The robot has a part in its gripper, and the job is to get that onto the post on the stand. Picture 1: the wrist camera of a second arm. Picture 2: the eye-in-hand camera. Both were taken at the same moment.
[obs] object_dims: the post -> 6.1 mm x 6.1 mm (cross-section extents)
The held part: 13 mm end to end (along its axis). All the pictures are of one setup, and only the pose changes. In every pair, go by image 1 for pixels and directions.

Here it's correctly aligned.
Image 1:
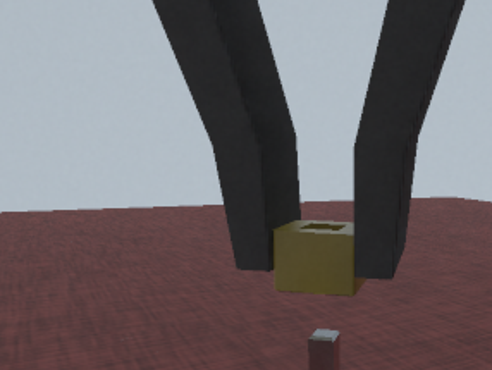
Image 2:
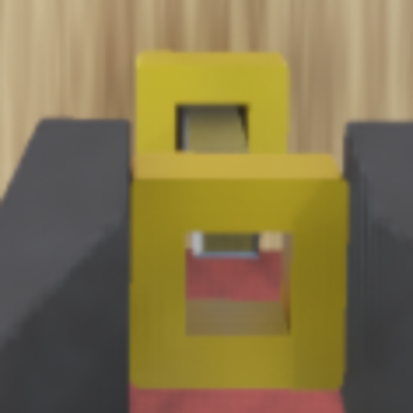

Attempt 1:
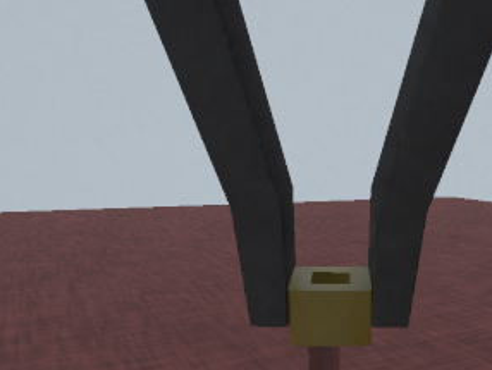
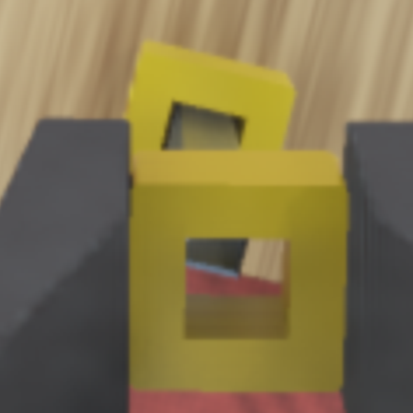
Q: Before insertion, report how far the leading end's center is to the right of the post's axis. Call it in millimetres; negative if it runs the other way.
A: 1.7
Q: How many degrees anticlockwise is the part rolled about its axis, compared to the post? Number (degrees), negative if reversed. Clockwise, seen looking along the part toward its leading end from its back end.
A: 13
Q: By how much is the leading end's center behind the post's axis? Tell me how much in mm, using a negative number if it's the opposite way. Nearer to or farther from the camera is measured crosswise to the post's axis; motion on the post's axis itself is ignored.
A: -0.7
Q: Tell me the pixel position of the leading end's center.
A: [331, 330]

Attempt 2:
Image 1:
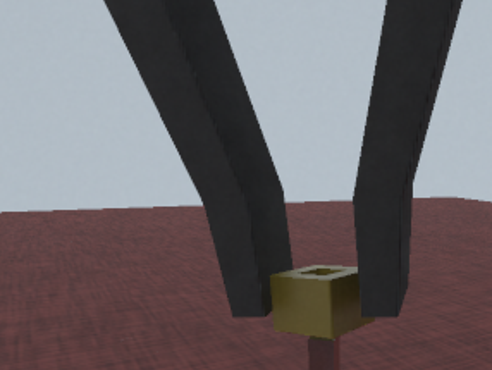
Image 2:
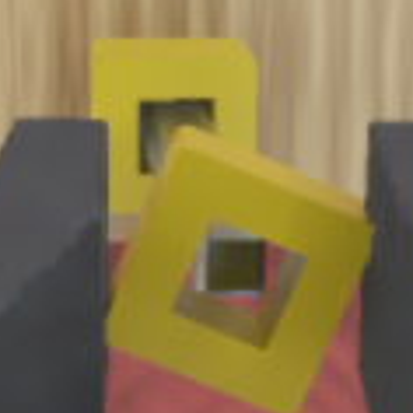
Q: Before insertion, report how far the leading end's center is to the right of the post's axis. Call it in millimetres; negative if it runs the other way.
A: 0.3
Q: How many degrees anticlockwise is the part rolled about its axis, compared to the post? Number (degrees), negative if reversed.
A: -23
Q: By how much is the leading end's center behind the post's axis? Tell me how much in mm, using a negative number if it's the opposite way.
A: 1.5
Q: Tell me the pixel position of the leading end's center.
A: [325, 325]

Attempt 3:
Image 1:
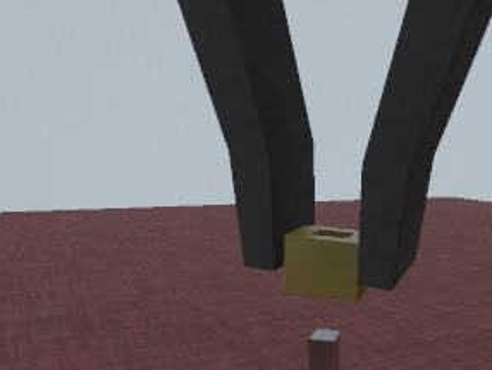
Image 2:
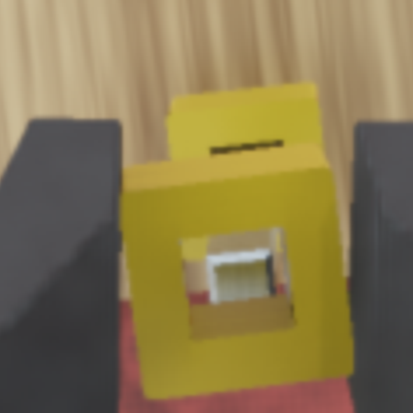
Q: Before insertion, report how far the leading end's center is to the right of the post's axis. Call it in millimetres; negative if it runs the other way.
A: 1.3
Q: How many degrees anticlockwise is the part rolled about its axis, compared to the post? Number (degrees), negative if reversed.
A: 1
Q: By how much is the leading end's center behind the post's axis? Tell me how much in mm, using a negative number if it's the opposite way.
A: 5.3
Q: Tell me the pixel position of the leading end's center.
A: [329, 287]

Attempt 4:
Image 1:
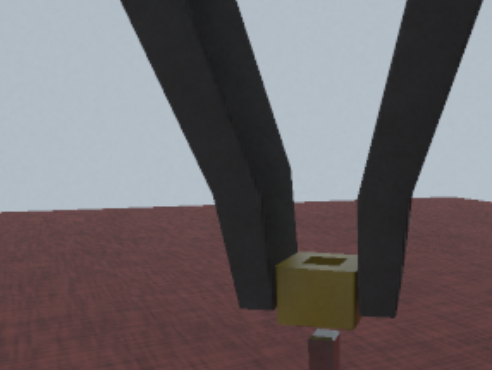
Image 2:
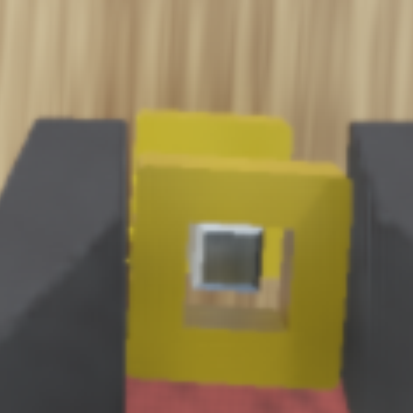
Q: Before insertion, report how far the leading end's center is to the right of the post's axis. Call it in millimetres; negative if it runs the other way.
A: 0.2
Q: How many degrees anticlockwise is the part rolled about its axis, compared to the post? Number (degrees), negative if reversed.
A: 0
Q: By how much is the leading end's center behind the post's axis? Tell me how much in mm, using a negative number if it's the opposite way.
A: 0.6
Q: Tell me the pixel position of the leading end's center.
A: [325, 315]

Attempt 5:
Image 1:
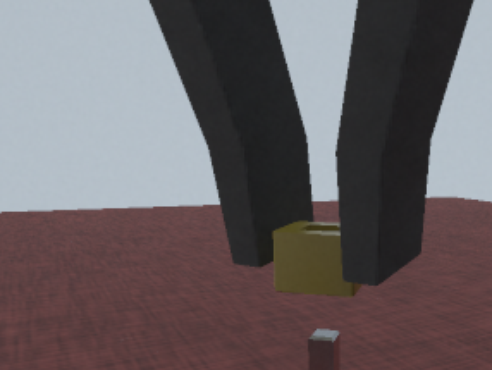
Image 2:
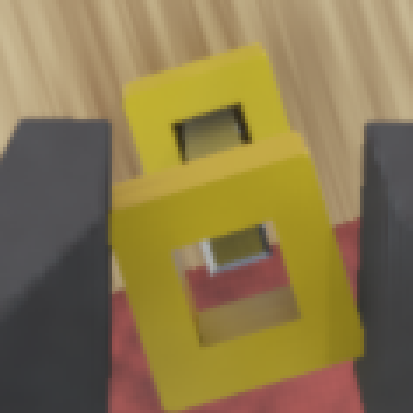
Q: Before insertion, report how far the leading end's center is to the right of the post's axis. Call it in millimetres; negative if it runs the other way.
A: -0.1
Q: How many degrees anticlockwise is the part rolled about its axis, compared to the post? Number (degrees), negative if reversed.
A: 0
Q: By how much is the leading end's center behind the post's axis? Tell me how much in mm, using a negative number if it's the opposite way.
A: 1.0
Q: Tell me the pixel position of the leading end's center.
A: [323, 284]
